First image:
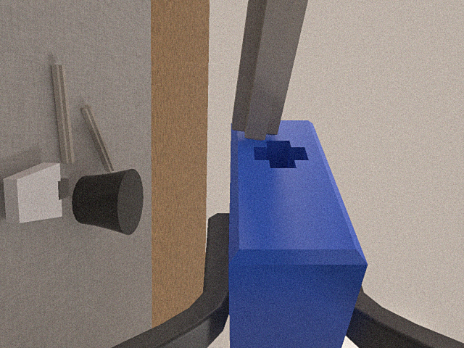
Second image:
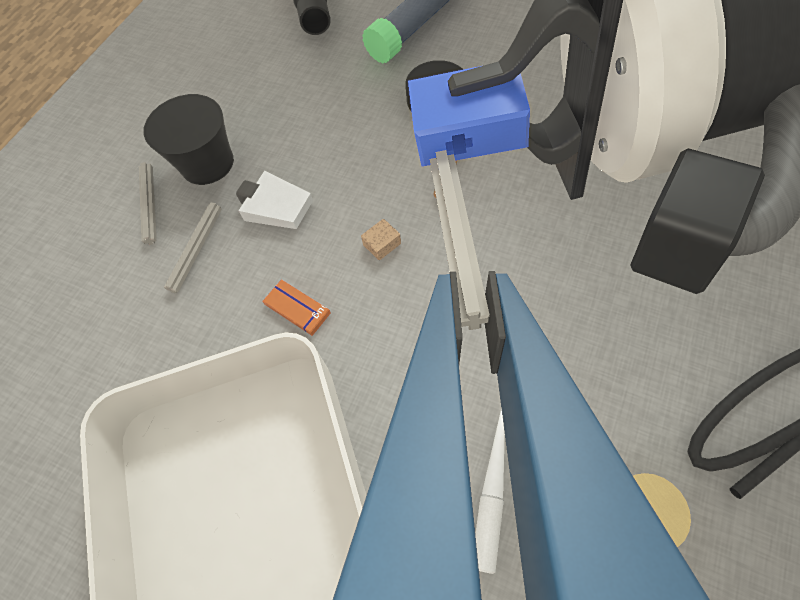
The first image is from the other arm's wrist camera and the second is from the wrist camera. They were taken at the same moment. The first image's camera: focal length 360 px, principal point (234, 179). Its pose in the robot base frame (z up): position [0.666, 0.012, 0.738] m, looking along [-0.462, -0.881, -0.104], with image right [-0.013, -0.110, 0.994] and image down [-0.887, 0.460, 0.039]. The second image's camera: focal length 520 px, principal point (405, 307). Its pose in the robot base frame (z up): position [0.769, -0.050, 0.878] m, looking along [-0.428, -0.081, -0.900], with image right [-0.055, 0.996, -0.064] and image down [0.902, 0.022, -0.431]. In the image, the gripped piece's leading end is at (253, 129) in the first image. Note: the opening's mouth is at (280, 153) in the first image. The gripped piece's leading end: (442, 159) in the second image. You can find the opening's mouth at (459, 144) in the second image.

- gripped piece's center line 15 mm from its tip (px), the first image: (268, 50)
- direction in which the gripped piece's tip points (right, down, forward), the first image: [-0.13, 0.79, 0.60]
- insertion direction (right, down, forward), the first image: [0.00, 0.82, 0.58]
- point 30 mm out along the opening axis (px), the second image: (471, 214)
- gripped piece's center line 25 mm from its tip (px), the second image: (452, 209)
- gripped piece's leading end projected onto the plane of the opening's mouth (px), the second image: (441, 156)
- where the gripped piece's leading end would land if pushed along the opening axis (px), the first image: (253, 135)
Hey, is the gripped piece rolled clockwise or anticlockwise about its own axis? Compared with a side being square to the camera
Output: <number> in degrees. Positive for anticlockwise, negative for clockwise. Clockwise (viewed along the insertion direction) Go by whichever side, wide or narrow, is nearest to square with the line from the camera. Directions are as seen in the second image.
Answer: -2.7
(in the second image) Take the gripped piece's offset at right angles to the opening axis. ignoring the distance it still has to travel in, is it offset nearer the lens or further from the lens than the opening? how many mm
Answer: further from the lens, 4 mm
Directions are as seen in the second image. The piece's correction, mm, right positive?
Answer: 7 mm
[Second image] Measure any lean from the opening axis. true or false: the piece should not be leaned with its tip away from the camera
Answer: true
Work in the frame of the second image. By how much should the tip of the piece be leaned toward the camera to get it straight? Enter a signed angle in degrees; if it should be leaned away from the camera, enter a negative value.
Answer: 7.2°
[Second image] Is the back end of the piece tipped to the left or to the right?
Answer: right
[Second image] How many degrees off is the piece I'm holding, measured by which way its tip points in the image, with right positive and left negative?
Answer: -2.2°
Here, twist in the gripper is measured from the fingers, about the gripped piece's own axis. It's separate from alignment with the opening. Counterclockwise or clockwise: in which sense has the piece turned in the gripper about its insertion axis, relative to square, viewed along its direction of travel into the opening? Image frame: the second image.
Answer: Counterclockwise
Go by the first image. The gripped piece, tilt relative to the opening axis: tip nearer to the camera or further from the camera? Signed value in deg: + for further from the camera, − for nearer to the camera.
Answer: +1.3
